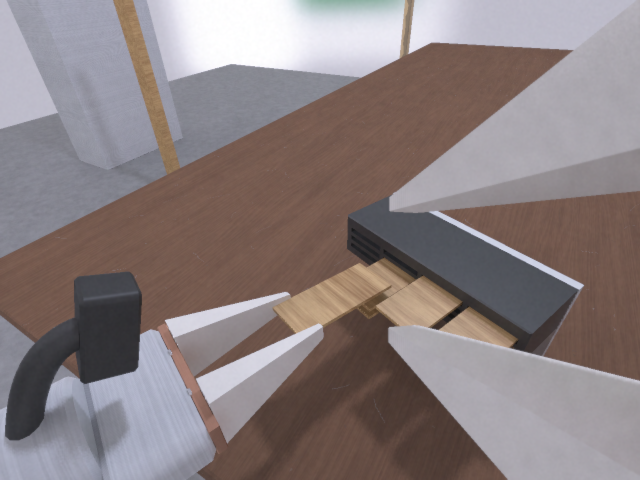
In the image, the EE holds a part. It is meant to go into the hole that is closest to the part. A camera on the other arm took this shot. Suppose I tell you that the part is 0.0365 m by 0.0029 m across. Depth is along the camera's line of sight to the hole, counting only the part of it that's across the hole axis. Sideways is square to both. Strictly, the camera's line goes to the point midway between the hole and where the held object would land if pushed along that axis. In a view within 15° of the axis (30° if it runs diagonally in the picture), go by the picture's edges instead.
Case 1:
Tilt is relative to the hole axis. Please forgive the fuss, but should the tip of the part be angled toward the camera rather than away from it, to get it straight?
Yes
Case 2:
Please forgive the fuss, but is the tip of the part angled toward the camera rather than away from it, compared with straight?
No
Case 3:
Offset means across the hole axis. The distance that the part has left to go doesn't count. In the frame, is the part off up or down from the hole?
up
